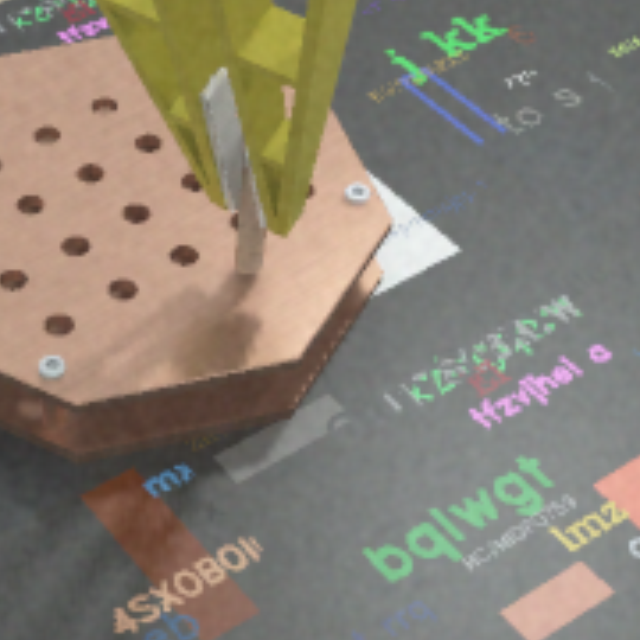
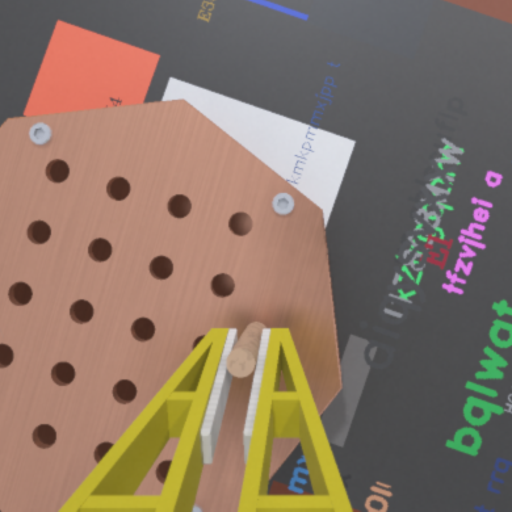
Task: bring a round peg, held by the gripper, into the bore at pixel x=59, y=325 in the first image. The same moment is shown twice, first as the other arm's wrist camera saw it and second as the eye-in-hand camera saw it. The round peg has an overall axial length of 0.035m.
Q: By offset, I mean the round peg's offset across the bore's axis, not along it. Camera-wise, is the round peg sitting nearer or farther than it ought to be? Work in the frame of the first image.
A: farther

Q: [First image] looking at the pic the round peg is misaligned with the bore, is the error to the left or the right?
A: to the right

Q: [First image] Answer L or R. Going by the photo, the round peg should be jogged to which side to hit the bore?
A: L
